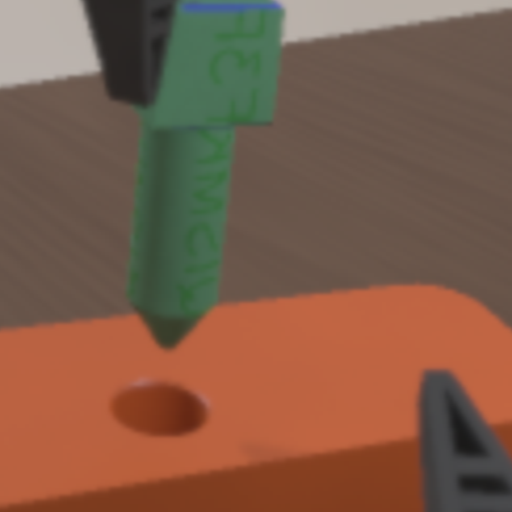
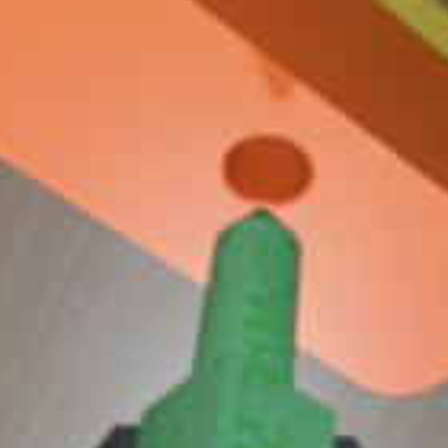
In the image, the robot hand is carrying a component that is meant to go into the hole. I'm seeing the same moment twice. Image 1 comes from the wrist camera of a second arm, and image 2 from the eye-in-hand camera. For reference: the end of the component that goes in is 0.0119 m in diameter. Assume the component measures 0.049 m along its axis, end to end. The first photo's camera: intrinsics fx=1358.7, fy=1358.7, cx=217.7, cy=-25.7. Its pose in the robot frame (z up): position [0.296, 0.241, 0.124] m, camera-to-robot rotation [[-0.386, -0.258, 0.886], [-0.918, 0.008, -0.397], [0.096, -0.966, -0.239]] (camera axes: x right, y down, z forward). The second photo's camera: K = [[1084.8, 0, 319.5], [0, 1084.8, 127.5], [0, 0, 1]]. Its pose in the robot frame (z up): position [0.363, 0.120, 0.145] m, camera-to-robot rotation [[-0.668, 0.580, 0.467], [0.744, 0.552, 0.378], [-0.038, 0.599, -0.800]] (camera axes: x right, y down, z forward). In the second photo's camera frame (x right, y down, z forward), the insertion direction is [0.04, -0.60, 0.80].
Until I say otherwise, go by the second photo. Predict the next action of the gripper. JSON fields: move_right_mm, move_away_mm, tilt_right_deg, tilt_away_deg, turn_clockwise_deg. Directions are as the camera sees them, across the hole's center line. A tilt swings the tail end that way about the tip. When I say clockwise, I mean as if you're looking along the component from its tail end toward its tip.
{"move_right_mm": 0.0, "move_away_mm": 0.1, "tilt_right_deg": 0, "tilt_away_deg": 0, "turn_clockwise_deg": 0}
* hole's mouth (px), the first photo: (160, 407)
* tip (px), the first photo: (167, 344)
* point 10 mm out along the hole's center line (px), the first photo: (166, 339)
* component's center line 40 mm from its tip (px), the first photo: (195, 54)
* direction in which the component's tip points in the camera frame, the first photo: [-0.10, 0.97, 0.24]
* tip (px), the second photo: (262, 214)
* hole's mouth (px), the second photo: (267, 172)
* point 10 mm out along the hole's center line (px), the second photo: (262, 218)
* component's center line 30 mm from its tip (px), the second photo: (241, 387)
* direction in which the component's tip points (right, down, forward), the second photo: [0.04, -0.60, 0.80]
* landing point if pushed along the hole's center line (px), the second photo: (267, 171)
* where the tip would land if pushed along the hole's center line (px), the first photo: (161, 407)
